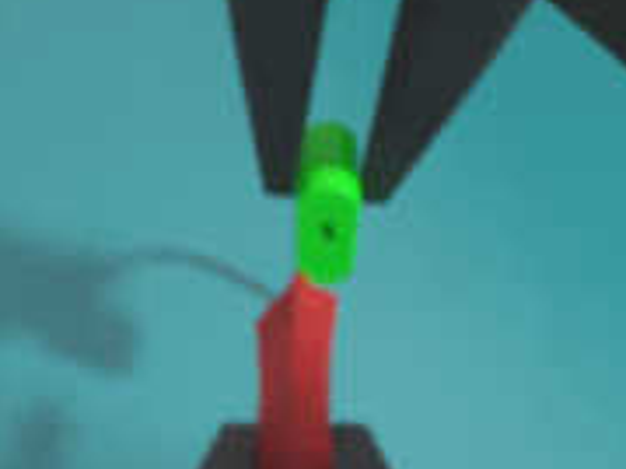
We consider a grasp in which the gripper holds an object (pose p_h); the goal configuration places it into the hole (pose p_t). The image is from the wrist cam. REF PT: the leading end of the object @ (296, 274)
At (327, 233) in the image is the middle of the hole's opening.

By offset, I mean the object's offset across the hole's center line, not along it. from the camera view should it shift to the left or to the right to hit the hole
to the right

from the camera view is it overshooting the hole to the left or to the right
to the left

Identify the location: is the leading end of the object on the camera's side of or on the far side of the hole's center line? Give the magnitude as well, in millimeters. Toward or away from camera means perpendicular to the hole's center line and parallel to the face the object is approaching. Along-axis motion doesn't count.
0.6 mm to the far side

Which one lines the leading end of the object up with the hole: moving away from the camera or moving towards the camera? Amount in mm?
0.6 mm towards

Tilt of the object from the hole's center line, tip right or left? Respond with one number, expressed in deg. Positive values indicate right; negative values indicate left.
0

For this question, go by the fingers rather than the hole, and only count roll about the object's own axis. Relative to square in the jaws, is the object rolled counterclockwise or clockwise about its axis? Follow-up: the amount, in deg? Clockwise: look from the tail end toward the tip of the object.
Hard to tell from this view: somewhere between 63° clockwise and 20° clockwise. I'd look again from closer, or from another side.

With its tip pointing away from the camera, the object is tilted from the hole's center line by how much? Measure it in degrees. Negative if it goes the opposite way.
0

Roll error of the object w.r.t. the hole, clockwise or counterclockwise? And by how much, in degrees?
Hard to tell from this view: somewhere between 50° clockwise and 8° clockwise. I'd look again from closer, or from another side.

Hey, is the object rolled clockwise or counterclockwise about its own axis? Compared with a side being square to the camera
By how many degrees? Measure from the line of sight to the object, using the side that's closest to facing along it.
Hard to tell from this view: probably between 58° clockwise and 15° clockwise. A closer look or another angle would help.
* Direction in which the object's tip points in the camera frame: [0.02, -0.87, 0.48]
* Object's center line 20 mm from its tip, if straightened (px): (294, 373)
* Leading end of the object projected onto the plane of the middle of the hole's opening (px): (297, 235)
